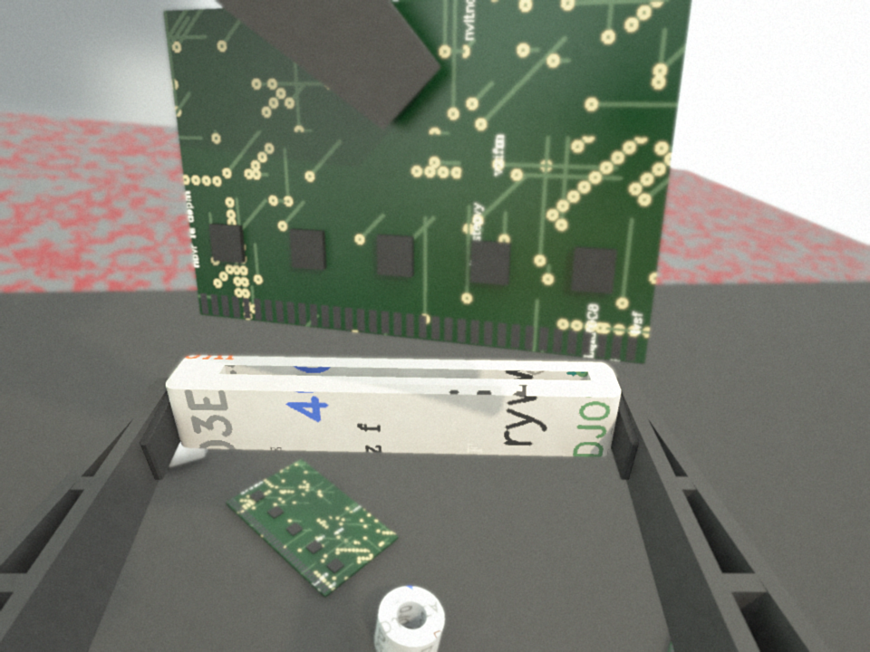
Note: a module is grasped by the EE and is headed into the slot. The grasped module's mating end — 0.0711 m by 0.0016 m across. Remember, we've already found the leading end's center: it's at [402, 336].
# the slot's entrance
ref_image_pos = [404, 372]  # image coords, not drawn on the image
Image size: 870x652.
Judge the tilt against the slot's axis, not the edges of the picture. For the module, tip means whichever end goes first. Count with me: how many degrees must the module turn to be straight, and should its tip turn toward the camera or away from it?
10 degrees, away from the camera.
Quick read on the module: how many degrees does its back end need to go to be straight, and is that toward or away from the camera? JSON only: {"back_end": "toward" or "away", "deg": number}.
{"back_end": "toward", "deg": 10}
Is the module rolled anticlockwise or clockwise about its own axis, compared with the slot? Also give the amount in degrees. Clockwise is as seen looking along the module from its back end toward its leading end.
14 degrees clockwise
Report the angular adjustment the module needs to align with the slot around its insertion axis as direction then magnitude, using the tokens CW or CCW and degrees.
CCW 14
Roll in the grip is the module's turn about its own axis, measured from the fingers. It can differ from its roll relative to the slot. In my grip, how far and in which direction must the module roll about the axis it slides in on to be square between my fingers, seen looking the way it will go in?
18° counterclockwise
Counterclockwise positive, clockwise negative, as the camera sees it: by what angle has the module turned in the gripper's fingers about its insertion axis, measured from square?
-18°
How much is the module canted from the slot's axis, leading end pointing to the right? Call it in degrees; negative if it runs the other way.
-1
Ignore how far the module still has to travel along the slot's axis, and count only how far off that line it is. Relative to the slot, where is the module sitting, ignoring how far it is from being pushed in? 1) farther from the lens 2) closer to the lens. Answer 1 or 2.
2
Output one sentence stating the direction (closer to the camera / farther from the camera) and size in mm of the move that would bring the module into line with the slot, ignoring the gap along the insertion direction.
Move it 18.9 mm farther from the camera.
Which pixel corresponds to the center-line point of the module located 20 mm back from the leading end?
[400, 205]
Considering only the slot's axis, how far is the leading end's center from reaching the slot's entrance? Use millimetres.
19.4 mm
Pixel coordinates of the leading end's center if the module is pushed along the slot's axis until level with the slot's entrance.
[404, 434]
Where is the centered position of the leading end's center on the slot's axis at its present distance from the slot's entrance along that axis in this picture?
[402, 283]
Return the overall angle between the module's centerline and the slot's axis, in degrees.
10
